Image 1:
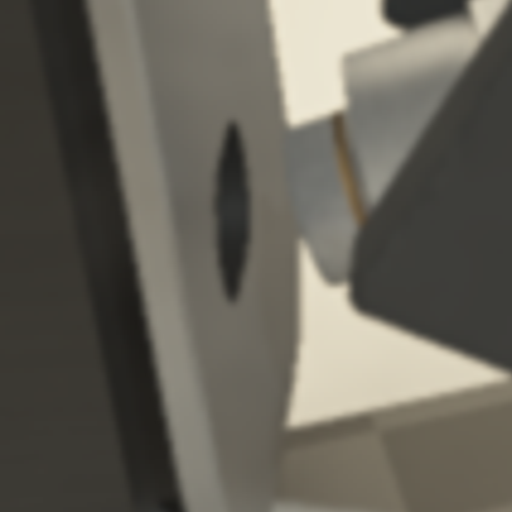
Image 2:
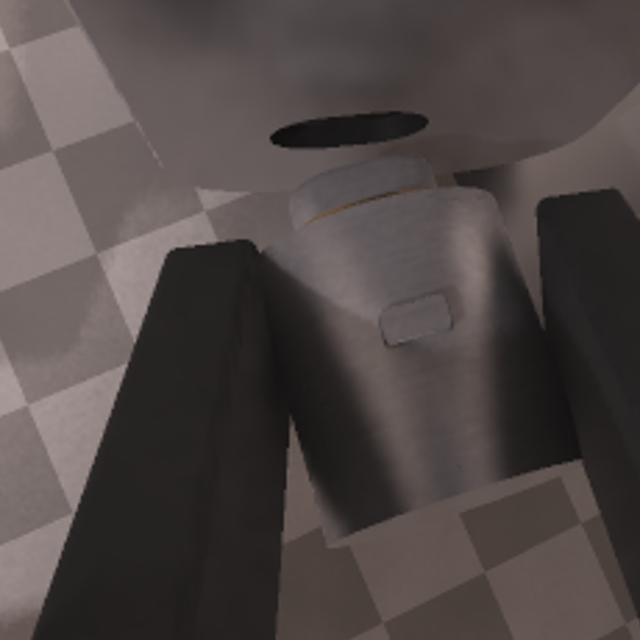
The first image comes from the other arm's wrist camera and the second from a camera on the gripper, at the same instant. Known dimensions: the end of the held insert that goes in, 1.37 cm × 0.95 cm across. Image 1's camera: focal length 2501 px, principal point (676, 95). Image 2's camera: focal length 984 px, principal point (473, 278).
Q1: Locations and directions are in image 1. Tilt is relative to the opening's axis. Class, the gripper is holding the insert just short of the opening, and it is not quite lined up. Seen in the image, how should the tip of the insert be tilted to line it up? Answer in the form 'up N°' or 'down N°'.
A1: up 15°
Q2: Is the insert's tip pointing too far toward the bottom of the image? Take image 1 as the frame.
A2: Yes
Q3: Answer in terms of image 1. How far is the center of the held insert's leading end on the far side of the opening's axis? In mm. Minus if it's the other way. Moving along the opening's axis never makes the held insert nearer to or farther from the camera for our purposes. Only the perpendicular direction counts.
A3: 0.3
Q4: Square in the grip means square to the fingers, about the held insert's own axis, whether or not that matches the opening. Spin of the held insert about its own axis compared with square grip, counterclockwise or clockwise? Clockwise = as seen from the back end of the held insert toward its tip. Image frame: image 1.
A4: Clockwise
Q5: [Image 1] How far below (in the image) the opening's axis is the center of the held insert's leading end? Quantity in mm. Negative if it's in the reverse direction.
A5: 0.1
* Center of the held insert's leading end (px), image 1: (306, 208)
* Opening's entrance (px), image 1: (233, 211)
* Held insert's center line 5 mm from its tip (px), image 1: (375, 185)
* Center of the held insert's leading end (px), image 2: (359, 183)
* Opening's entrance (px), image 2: (350, 131)
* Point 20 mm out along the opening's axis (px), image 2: (379, 342)
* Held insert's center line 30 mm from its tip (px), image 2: (458, 493)
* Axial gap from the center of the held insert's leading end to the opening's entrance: 5.0 mm
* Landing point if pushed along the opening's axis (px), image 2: (351, 131)
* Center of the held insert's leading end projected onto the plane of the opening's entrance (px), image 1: (233, 212)
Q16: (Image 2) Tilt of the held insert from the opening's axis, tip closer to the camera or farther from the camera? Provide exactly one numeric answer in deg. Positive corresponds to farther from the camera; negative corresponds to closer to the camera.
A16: 12
